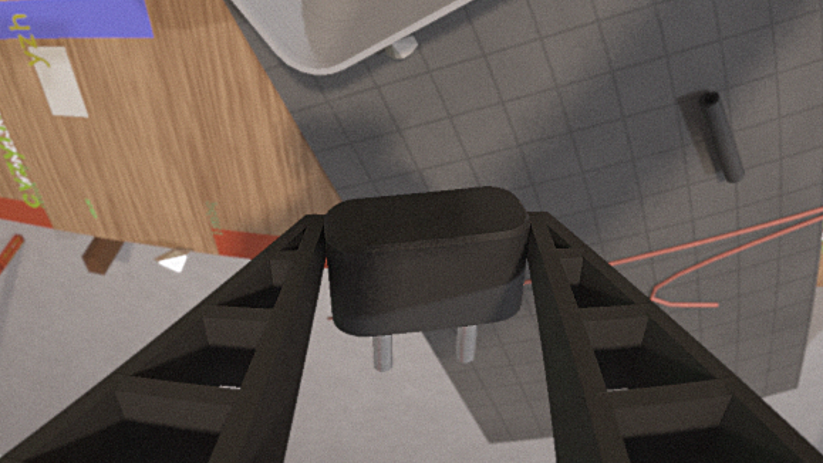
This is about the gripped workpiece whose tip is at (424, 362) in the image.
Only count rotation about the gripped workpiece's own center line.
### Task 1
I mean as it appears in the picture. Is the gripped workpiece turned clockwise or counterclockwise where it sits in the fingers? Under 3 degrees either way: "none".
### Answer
counterclockwise
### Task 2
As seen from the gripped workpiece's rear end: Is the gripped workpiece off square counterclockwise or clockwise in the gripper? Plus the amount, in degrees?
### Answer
9.6 degrees counterclockwise
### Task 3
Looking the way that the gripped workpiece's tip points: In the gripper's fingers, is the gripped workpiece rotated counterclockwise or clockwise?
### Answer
counterclockwise
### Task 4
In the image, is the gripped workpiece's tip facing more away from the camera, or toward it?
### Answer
away
